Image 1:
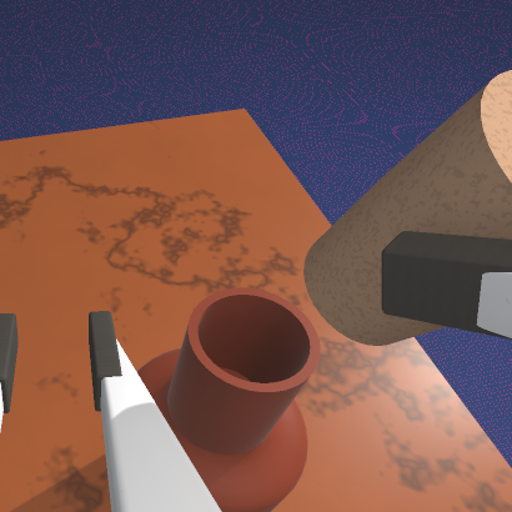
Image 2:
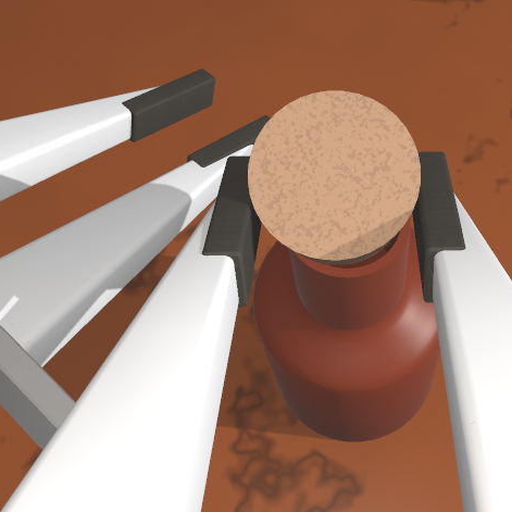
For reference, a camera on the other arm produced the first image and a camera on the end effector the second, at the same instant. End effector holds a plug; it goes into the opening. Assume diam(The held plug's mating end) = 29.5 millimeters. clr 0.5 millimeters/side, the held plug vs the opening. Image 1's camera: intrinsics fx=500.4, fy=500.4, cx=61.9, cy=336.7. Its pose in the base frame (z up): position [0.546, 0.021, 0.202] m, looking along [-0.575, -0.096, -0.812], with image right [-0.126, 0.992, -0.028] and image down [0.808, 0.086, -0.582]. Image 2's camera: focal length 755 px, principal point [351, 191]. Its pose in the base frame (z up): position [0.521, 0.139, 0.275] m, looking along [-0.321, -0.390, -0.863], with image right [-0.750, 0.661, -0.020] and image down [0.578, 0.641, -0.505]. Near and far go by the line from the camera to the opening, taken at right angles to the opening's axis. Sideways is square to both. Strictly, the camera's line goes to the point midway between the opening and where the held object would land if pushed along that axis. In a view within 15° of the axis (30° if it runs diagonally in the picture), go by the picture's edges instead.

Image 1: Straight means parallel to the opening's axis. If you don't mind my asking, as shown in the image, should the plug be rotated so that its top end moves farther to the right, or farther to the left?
Its top end should move 19.4° farther to the left.

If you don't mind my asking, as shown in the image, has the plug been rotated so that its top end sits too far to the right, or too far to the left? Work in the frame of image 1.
Its top end sits 19.4° too far to the right.
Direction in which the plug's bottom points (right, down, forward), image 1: [-0.20, 0.35, 0.92]
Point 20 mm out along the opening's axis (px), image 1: [275, 289]
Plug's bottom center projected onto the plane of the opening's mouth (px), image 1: [300, 373]
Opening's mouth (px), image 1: [253, 336]
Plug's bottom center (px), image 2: [340, 209]
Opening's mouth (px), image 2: [347, 219]

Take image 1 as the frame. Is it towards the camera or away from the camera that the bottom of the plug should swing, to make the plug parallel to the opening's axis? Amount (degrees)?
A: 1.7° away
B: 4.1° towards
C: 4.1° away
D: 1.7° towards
B

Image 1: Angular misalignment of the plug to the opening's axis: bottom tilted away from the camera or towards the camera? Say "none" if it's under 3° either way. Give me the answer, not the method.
Away
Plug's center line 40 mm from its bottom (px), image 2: [334, 173]
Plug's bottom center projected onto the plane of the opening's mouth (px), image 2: [344, 270]
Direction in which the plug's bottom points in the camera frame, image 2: [0.01, 0.18, 0.98]
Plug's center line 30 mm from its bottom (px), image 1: [505, 201]
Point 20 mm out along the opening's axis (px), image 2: [345, 182]

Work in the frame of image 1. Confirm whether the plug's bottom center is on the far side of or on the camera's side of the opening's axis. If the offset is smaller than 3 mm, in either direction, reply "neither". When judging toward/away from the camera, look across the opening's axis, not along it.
Camera's side

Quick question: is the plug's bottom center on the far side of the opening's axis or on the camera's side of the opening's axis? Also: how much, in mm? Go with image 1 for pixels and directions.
Camera's side, 4.3 mm
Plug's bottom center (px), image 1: [359, 287]

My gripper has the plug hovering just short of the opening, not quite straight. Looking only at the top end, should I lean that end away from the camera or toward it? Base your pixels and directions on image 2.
Away from the camera.
